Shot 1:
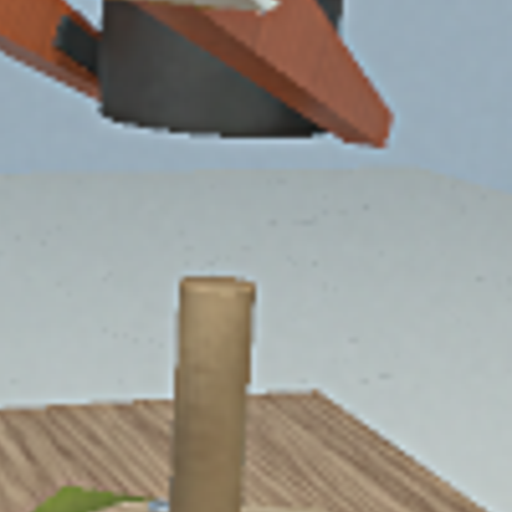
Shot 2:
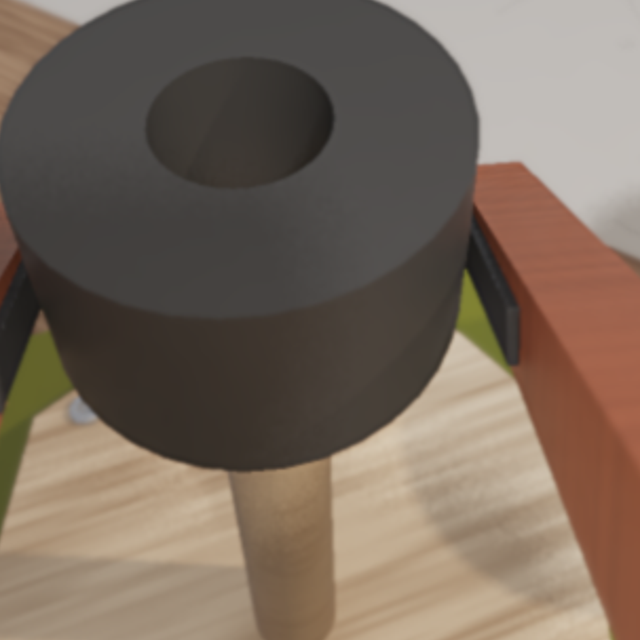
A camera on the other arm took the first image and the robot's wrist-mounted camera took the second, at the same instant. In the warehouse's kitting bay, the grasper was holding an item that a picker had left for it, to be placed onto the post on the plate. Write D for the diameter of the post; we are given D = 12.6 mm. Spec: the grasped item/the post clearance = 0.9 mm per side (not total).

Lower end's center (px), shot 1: [216, 121]
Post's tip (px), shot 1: [217, 284]
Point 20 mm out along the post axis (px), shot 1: [224, 161]
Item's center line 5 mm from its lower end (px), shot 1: [218, 88]
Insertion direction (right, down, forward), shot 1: [-0.08, 0.94, 0.32]
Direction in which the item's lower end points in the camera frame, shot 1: [-0.08, 0.94, 0.32]
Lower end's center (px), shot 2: [258, 284]
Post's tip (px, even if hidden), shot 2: [273, 406]
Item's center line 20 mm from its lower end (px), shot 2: [241, 129]
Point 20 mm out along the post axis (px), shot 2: [261, 301]
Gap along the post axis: 26.6 mm
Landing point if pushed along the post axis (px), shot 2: [274, 430]
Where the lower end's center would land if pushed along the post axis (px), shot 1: [207, 287]
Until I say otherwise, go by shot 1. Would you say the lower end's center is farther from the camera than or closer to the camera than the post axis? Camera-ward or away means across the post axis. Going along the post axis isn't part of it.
Closer
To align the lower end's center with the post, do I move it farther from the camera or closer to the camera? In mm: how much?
Farther, 2.5 mm
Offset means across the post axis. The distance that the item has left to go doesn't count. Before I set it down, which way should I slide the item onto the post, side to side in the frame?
Right
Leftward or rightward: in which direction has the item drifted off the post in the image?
Leftward
